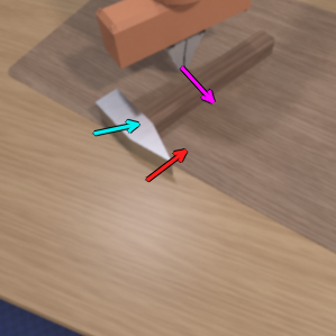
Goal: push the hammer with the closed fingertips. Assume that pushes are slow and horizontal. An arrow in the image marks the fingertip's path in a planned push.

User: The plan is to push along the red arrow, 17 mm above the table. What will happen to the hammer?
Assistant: It slides, and turns counterclockwise by about 20° (seen from above).

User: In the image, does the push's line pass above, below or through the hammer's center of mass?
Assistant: Below it

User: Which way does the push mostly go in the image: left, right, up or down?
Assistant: right

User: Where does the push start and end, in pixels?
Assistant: From [148, 179] to [184, 151]
